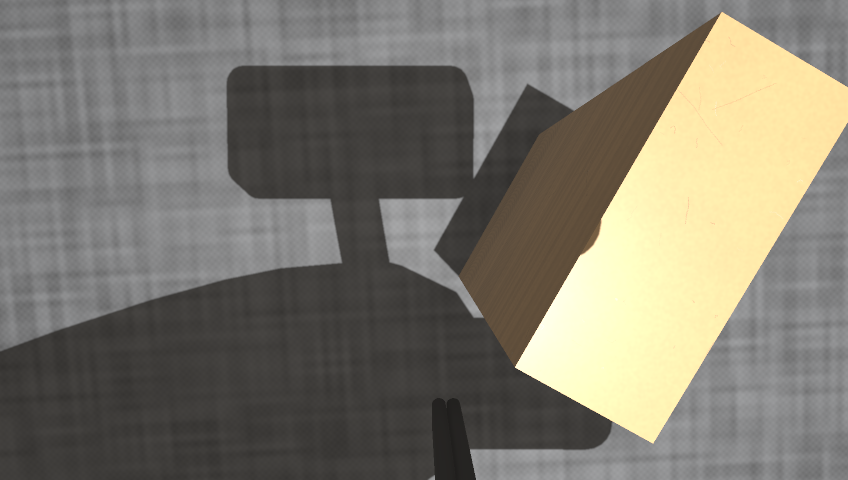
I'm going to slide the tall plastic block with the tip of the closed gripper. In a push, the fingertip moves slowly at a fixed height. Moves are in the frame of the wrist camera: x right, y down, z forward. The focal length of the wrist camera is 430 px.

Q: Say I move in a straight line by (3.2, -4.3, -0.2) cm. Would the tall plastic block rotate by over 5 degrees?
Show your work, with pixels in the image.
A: The push goes from (445, 412) to (534, 295).
In the image, it goes mostly up.
The center of mass is at (572, 225). Projected to the push's height, it's at (537, 223).
The push's line passes right of the center of mass.
Pushing up, right of the center of mass, turns it counterclockwise.
Answer: Yes
